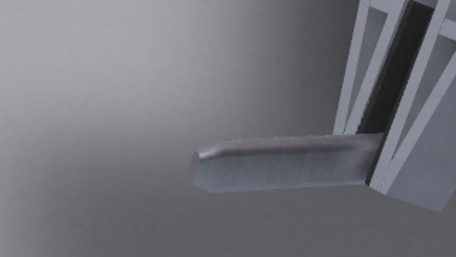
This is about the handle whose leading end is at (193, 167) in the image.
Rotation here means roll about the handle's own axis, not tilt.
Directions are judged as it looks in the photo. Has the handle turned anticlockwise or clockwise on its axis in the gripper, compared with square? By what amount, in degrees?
clockwise, 11.0°
